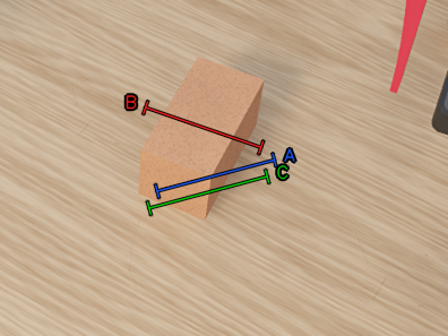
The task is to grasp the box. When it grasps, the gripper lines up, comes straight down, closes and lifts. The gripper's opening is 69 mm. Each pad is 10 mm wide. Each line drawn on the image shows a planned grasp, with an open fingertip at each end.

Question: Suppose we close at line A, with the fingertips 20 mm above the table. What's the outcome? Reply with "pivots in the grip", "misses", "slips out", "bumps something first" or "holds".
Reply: slips out
